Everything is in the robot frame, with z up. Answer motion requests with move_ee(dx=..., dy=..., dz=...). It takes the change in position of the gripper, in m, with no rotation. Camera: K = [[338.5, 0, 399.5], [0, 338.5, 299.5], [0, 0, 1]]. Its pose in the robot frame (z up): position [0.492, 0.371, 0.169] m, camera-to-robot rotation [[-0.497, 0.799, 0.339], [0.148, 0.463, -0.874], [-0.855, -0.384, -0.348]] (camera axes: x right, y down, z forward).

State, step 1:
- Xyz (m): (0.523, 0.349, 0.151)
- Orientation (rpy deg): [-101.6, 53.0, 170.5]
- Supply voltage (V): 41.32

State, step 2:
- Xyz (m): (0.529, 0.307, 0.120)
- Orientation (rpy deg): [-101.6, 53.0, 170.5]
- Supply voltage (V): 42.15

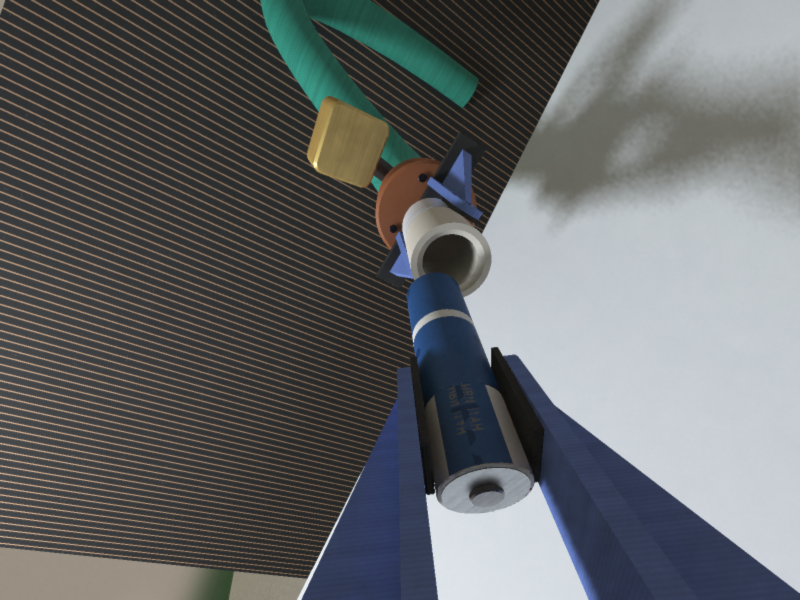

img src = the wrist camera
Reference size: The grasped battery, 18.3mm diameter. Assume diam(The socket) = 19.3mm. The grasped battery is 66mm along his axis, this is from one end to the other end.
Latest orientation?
[-101.6, 53.0, 170.5]
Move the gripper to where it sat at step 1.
move_ee(dx=-0.006, dy=0.042, dz=0.031)
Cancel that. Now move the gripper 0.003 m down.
move_ee(dx=0.000, dy=0.000, dz=-0.003)
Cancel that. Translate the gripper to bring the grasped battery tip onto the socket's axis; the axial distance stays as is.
move_ee(dx=-0.012, dy=0.000, dz=-0.001)
